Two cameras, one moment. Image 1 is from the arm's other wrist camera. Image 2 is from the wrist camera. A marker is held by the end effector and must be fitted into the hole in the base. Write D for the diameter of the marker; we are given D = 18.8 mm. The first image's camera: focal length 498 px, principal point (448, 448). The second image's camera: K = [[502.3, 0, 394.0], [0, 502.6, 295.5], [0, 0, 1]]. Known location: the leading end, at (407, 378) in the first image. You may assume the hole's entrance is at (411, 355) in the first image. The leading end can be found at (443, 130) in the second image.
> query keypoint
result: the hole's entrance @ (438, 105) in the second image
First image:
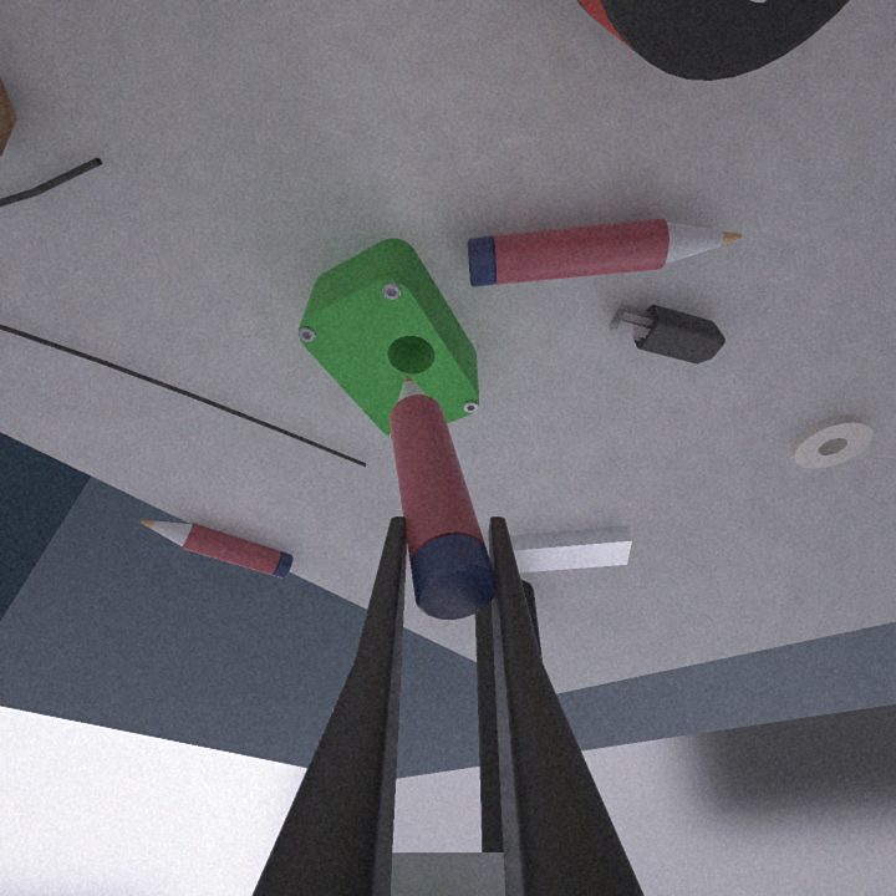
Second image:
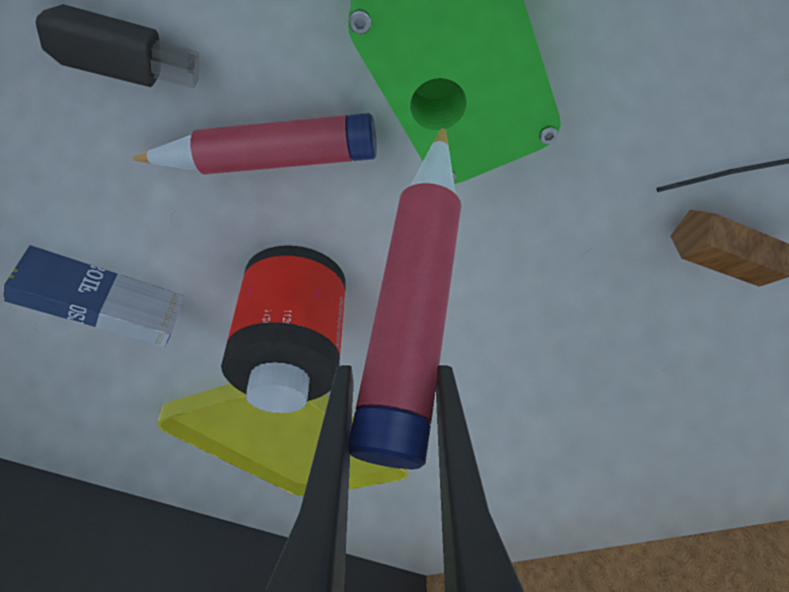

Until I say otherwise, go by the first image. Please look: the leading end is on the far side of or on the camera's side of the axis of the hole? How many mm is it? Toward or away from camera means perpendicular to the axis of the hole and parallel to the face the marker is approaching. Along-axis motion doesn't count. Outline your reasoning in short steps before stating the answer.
The first image: leading end at (407, 378), hole at (411, 355)
The second image: leading end at (443, 130), hole at (438, 105)
Let g be the gap along the axis, d the offset away from the first image's camera, and s the offset to the right in the first image
s ≈ -0.8 mm
In the first image it looks 8.8 mm out along the axis: 0.61 g + 0.8 d = 8.8
In the second image it looks 7.9 mm out along the axis: 0.5 g - 0.83 d - 0.25 s = 7.9
Solving: g = 14.9 mm, d = -0.3 mm
Answer: 0.3 mm to the camera's side
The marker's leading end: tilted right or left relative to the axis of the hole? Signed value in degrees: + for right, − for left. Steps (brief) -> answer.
Leading end at (407, 378)
50 mm back along its center line: (424, 451)
If it were straight, that would be at (398, 477)
The difference has a component of 22.8 px right
At about 3.14 px/mm, that's 22.8 / 3.14 = 7.3 mm
Its tail end leans asin(7.3 / 50) = 8° that way, so its leading end points left
Answer: -8
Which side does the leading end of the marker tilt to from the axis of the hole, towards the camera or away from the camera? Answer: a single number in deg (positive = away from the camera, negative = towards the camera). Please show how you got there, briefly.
Leading end at (407, 378)
50 mm back along its center line: (424, 451)
If it were straight, that would be at (398, 477)
The difference has a component of 23.0 px towards the camera
At about 2.03 px/mm, that's 23.0 / 2.03 = 11.3 mm
Its tail end leans asin(11.3 / 50) = 13° that way, so its leading end points away from the camera
Answer: 13
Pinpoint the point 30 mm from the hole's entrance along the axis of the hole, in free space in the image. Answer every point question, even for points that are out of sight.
(407, 404)
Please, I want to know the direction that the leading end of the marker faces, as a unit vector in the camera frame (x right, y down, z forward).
[-0.17, -0.57, 0.80]
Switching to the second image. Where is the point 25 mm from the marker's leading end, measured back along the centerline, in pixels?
(432, 190)
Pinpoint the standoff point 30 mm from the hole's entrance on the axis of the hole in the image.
(443, 157)
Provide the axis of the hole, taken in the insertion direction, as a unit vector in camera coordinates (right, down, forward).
[0.00, -0.77, 0.63]
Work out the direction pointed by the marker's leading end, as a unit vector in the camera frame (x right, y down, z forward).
[0.17, -0.88, 0.45]
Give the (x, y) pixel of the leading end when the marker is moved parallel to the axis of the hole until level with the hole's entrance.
(440, 106)
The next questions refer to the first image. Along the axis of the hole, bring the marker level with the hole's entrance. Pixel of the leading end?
(409, 354)
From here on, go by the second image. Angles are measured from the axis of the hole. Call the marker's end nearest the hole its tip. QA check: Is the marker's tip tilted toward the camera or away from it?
The tip is tilted 10° toward the camera.
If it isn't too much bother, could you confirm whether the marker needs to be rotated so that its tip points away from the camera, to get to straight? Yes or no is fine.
Yes
